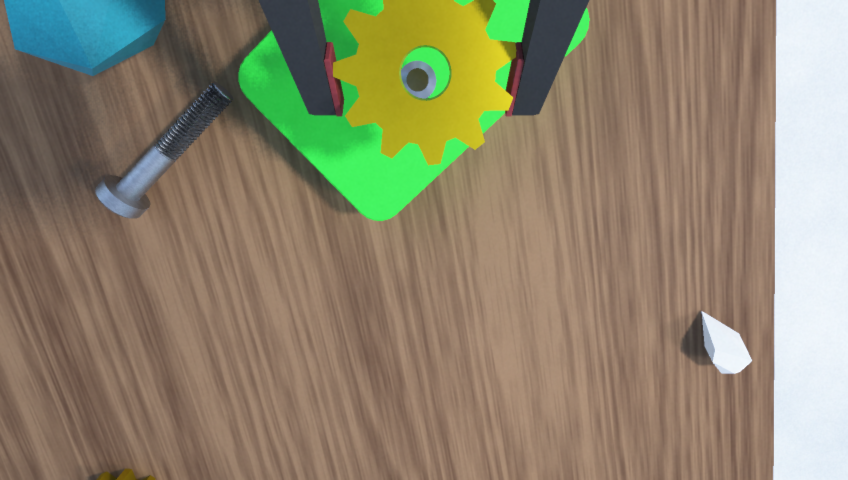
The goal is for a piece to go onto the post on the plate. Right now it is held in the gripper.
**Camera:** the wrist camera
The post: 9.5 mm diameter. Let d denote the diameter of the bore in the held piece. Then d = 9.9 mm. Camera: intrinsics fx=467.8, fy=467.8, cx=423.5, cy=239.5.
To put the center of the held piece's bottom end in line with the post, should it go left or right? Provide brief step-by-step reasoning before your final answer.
Leading end at (425, 73), post at (417, 79)
Gap along the axis ≈ 20.0 mm
Pushed straight on, it lands at (422, 82)
Its miss has a component of 4.5 px right
Scale that way ≈ 4.05 px/mm
Offset = 4.5 / 4.05 = 1.1 mm
Answer: Left
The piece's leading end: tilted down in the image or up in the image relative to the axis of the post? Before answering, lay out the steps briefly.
Leading end at (425, 73)
10 mm back along its center line: (425, 73)
If it were straight, that would be at (427, 67)
The difference has a component of 6.2 px down in the image
At about 5.72 px/mm, that's 6.2 / 5.72 = 1.1 mm
Its back end leans asin(1.1 / 10) = 6° that way, so its leading end points up in the image
Answer: Up
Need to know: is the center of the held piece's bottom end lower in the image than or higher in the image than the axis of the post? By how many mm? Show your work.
Leading end at (425, 73), post at (417, 79)
Gap along the axis ≈ 20.0 mm
Pushed straight on, it lands at (422, 82)
Its miss has a component of 2.5 px down in the image
Scale that way ≈ 4.26 px/mm
Offset = 2.5 / 4.26 = 0.6 mm
Answer: Lower, 0.6 mm
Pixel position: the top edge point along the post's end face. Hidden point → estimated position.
(417, 68)
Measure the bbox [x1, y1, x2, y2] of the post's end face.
[406, 68, 428, 91]
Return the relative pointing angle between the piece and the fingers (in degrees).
48°
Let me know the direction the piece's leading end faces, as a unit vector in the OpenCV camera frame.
[0.00, -0.34, 0.94]
